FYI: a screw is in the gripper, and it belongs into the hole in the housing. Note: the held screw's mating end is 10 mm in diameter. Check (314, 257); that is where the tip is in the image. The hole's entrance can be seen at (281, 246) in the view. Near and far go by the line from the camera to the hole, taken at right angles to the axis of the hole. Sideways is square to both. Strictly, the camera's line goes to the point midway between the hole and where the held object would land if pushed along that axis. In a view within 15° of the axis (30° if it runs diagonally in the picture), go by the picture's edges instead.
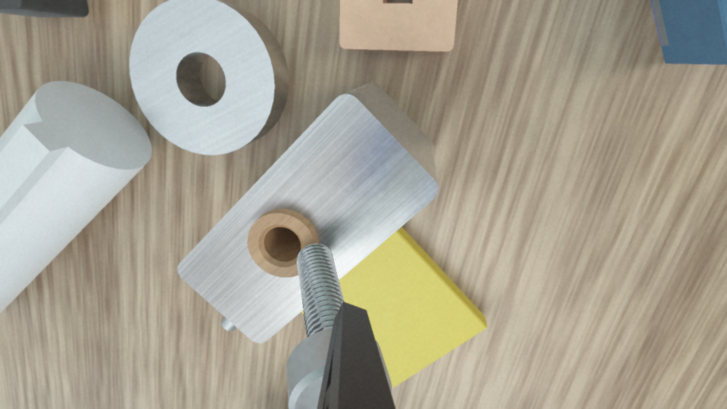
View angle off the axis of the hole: 31 degrees
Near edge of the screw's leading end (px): (323, 244)
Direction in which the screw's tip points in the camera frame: [-0.21, -0.46, 0.86]
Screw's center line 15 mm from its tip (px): (321, 292)
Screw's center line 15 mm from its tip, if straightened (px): (299, 285)
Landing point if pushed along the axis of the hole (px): (316, 254)
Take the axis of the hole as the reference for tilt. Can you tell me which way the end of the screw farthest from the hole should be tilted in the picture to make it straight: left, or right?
Left
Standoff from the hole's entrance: 0.18 cm
